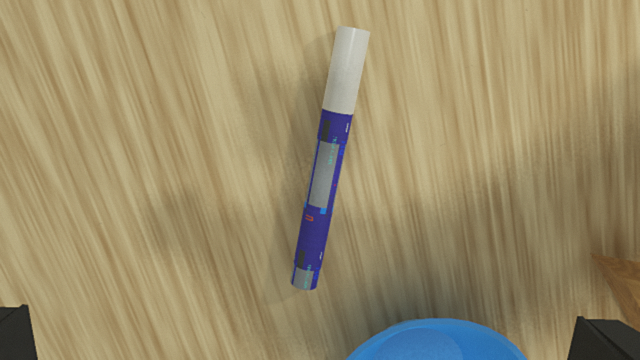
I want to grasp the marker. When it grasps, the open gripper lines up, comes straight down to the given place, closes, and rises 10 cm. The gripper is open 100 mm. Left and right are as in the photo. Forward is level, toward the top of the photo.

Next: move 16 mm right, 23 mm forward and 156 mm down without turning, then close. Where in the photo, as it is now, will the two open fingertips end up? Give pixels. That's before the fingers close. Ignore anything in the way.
(243, 105) and (437, 111)

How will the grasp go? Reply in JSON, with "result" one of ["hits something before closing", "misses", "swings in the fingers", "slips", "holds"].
{"result": "holds"}

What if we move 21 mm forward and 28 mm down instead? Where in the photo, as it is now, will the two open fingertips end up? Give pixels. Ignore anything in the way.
(90, 182) and (518, 194)

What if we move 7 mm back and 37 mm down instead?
(124, 270) and (491, 278)

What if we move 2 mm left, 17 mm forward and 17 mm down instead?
(61, 216) and (530, 228)
